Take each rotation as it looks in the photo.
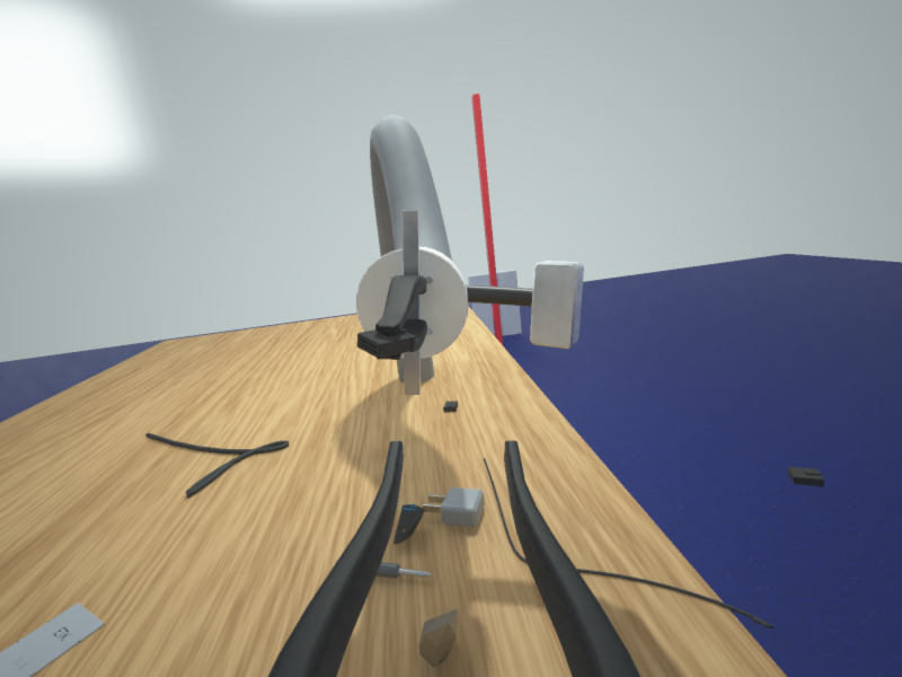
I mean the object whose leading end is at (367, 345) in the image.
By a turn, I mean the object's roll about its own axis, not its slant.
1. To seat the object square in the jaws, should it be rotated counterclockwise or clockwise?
Counterclockwise
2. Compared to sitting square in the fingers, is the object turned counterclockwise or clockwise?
Clockwise
